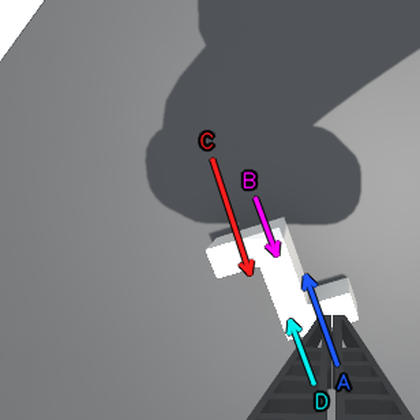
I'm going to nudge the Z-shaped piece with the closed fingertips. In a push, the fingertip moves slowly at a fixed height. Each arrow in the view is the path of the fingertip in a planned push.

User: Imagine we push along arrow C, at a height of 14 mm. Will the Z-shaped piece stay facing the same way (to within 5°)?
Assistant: No
